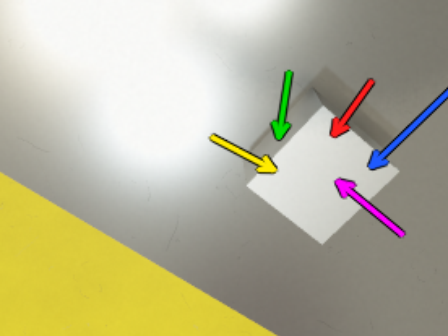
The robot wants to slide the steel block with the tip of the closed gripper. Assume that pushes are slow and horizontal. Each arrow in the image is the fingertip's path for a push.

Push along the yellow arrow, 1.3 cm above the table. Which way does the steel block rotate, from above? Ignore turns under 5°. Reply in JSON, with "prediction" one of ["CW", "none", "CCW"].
{"prediction": "CCW"}
